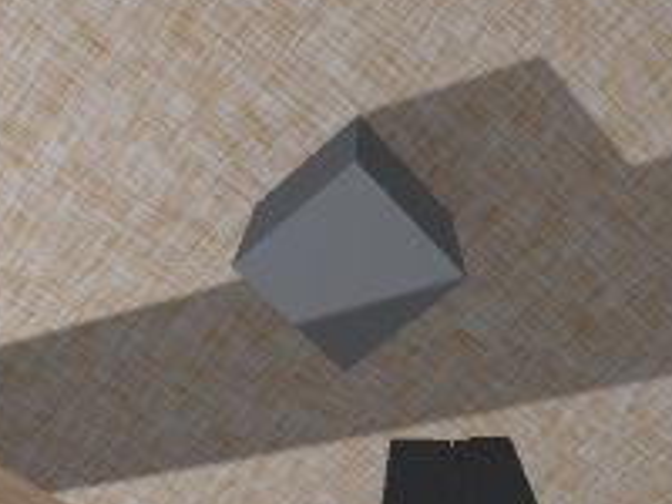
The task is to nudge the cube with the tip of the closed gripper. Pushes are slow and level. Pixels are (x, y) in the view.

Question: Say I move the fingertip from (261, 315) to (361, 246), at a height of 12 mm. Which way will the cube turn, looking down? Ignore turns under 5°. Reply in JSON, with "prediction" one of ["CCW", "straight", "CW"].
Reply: {"prediction": "CCW"}
